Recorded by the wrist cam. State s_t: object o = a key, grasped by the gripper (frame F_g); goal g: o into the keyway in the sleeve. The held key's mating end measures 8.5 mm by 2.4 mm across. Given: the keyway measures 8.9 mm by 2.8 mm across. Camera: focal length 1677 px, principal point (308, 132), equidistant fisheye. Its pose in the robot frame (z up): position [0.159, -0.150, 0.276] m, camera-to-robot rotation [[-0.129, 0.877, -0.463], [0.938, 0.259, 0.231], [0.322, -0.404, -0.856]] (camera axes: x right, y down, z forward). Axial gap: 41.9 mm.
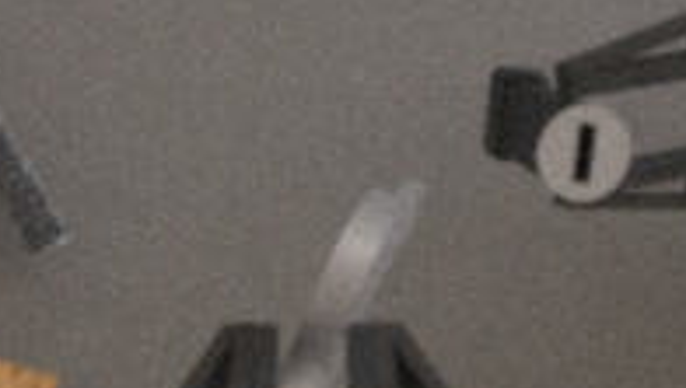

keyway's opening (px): (584, 153)
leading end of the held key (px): (407, 207)
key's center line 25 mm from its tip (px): (366, 270)
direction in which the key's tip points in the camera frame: [0.22, -0.21, 0.95]
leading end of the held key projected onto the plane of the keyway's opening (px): (334, 140)
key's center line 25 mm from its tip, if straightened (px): (467, 262)
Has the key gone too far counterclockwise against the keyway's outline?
No
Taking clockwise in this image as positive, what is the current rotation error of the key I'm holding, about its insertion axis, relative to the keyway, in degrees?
+16°
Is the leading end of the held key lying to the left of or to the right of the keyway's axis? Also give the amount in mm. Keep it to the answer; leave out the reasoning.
left, 37.2 mm
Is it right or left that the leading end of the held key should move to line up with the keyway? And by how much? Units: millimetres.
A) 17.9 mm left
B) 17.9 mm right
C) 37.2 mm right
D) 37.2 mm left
C
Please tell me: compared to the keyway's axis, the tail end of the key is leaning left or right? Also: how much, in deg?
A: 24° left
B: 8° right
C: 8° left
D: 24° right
A
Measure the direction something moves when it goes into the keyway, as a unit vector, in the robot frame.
[-0.58, 0.00, -0.81]
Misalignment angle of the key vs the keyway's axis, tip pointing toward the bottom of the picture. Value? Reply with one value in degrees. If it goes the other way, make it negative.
-2
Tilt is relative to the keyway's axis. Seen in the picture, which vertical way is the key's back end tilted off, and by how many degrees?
Down, 2°
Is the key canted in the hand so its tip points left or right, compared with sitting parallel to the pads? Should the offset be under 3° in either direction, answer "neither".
right
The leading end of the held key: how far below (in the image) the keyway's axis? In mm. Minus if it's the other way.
-3.3
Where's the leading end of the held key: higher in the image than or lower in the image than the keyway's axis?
higher
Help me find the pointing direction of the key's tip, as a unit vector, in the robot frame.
[-0.66, 0.37, -0.65]
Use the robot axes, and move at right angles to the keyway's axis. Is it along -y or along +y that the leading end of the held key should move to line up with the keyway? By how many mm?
+y, 36.5 mm
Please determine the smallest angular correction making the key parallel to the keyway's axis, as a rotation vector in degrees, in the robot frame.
[-18, -9, 13]
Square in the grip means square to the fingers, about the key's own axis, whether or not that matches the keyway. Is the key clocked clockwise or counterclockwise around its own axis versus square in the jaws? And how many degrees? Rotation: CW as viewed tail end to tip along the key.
clockwise, 22°
